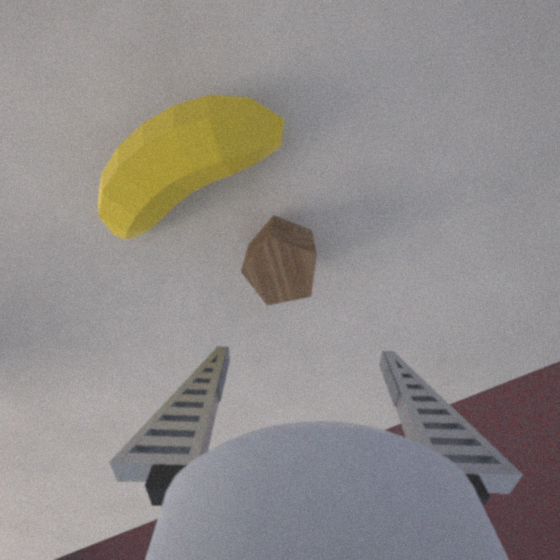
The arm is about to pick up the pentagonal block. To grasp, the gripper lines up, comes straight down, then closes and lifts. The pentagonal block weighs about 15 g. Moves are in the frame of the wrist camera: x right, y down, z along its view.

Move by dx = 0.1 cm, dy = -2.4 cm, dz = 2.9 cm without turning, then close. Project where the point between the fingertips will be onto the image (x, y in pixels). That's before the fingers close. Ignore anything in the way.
[301, 294]

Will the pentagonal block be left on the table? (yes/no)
yes

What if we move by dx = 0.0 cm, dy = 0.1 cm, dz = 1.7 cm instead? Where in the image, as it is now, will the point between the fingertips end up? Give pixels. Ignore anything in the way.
[301, 348]

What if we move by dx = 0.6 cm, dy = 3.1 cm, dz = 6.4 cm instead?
[306, 380]
